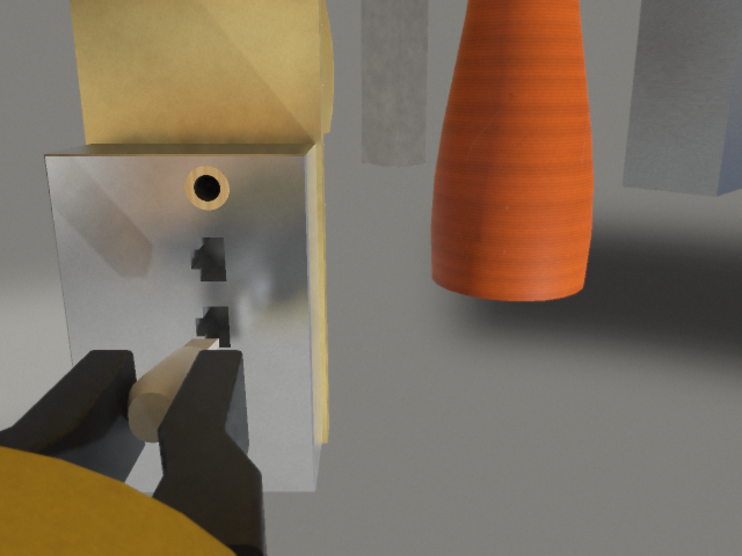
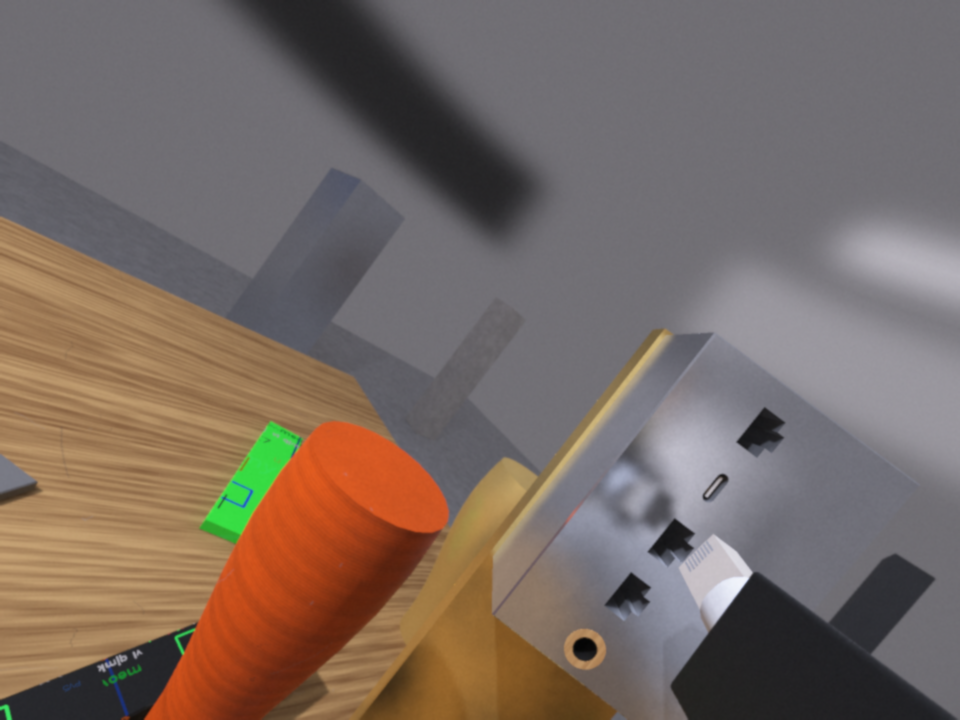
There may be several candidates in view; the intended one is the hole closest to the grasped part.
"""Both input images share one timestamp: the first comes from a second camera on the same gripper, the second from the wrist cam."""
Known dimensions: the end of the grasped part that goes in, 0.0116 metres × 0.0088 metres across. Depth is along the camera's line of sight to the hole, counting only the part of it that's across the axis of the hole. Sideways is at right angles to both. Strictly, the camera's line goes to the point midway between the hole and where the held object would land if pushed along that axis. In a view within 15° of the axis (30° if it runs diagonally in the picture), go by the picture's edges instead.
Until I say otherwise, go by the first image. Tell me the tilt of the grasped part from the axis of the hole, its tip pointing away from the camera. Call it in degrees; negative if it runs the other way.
8

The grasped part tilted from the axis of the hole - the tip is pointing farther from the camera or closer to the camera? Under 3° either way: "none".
farther

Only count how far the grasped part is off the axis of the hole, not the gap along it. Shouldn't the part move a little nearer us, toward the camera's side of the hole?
Yes

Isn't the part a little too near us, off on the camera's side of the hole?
No

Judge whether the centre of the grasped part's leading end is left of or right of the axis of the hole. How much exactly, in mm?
2 mm right

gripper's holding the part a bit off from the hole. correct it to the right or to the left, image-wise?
to the left

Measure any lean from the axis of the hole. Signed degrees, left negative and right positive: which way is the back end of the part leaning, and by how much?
-5°

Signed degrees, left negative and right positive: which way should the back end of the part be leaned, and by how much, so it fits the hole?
+5°
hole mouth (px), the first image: x=216, y=327
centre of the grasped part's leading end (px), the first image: x=206, y=360
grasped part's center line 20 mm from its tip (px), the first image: x=186, y=382
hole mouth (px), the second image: x=671, y=542
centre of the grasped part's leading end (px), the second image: x=706, y=559
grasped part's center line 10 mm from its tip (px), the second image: x=726, y=589
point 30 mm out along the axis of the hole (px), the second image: x=737, y=618
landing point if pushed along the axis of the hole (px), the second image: x=679, y=531
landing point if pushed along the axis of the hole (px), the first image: x=218, y=340
